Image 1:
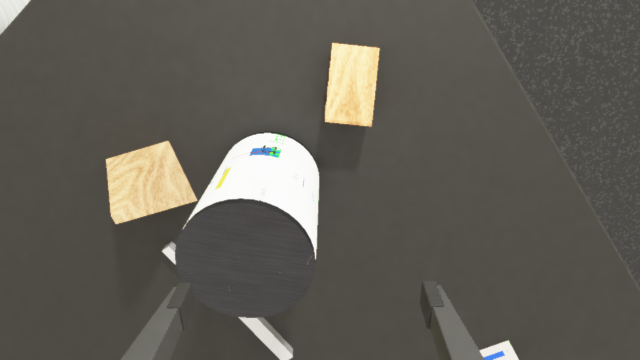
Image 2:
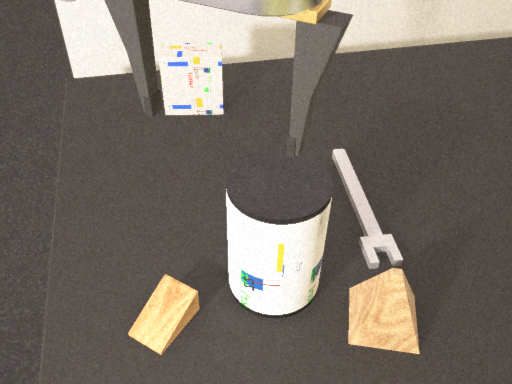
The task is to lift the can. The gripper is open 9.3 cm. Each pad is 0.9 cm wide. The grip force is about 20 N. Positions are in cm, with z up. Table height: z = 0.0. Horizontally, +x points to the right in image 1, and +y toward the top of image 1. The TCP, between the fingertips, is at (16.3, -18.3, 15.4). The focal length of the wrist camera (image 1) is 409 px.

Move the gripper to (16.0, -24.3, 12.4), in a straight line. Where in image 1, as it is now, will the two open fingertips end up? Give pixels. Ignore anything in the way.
(220, 343) and (392, 343)

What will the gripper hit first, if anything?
Nothing
